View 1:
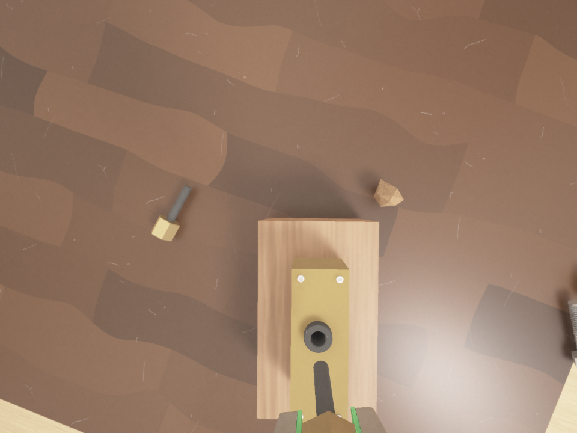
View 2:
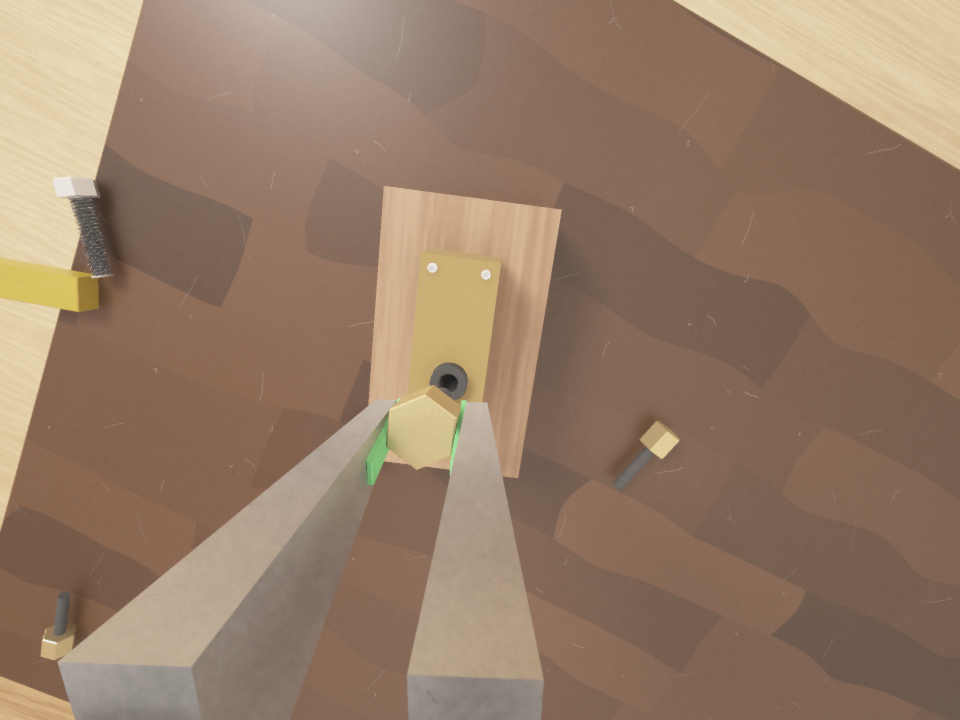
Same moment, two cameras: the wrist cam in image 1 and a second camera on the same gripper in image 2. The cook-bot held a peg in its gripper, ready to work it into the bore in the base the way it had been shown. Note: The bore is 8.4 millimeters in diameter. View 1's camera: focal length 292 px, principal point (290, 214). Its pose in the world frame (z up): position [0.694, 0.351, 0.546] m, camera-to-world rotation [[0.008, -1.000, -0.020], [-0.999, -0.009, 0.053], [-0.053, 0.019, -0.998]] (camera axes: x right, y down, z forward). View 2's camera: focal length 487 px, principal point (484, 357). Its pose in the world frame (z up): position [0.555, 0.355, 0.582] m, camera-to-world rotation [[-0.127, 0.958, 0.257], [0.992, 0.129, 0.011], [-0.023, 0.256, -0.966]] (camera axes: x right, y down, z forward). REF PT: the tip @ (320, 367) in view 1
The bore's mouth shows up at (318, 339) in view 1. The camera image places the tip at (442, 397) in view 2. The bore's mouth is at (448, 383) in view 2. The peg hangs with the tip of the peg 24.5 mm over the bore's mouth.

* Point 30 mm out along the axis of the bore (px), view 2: (440, 409)
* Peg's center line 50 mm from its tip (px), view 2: (421, 430)
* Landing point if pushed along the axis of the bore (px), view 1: (318, 343)

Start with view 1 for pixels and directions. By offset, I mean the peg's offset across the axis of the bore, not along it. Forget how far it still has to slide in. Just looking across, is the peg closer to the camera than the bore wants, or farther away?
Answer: farther away

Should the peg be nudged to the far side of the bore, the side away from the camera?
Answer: No
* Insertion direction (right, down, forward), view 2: [0.02, -0.26, 0.97]
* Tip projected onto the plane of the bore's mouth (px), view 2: (448, 377)

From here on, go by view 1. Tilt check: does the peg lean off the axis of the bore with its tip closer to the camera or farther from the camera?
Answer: Closer
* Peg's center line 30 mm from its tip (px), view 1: (326, 422)
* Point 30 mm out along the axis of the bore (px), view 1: (320, 368)
